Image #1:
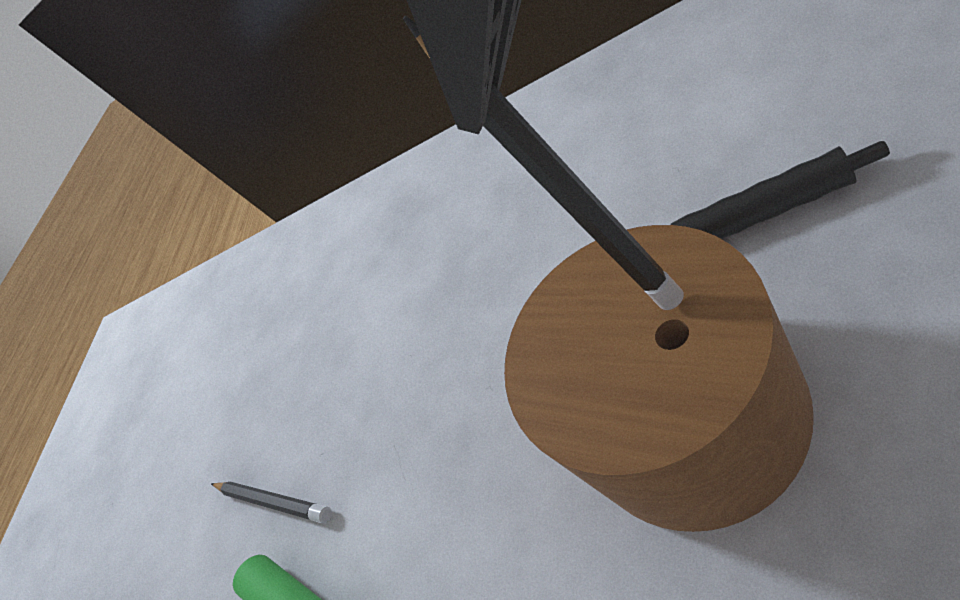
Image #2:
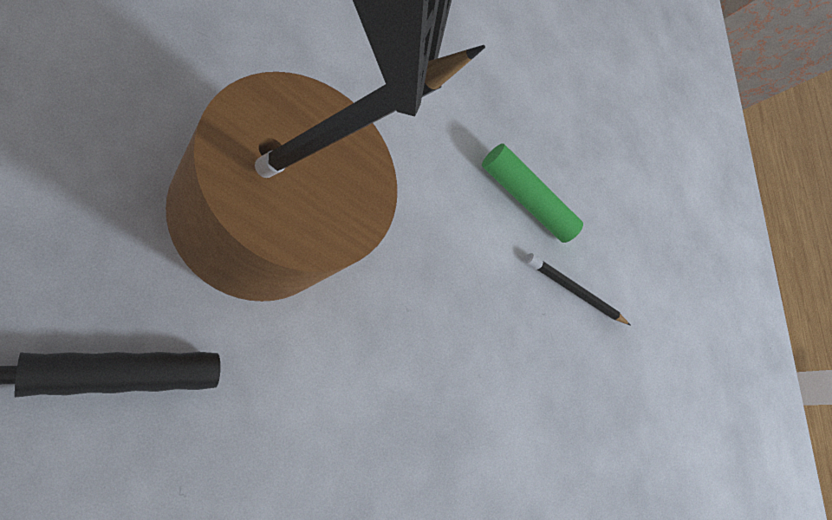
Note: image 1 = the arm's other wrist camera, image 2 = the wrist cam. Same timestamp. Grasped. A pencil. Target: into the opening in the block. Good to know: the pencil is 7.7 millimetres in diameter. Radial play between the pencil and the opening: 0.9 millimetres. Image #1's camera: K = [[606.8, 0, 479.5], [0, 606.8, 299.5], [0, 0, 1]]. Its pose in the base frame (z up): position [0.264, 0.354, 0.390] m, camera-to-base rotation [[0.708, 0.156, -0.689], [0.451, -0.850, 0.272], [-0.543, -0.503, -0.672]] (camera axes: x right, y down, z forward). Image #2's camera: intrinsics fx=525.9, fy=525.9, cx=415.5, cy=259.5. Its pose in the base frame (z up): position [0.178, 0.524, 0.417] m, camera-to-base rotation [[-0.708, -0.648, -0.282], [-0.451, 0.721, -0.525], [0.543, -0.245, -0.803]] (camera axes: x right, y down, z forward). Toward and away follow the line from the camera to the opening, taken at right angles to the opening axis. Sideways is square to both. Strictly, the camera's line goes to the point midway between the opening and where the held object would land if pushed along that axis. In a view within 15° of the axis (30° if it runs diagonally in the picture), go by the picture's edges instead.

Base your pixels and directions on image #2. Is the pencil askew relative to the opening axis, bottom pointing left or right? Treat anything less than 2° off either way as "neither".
Left

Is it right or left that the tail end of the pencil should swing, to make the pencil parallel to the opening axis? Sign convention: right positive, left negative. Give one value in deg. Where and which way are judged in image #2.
-11

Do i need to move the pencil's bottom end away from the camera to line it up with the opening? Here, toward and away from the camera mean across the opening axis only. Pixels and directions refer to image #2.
Yes

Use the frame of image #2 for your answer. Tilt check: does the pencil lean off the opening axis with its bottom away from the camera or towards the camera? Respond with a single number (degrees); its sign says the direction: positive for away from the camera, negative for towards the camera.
1

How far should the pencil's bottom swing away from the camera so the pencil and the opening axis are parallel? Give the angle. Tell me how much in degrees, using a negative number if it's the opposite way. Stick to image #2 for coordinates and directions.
-1
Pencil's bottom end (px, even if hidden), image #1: (672, 300)
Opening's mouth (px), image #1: (671, 334)
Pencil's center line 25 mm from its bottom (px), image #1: (625, 249)
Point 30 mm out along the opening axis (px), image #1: (631, 277)
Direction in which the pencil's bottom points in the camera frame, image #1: [0.67, 0.52, 0.53]
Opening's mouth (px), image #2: (271, 150)
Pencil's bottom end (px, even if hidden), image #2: (263, 167)
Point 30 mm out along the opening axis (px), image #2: (301, 111)
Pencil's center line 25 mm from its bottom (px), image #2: (298, 148)
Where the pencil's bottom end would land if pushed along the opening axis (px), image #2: (261, 170)
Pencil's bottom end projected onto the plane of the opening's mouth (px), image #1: (675, 304)

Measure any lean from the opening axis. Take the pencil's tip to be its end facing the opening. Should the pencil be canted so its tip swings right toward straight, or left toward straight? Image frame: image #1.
Left

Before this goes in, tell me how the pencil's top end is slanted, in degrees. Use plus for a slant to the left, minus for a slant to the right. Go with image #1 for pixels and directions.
+7°
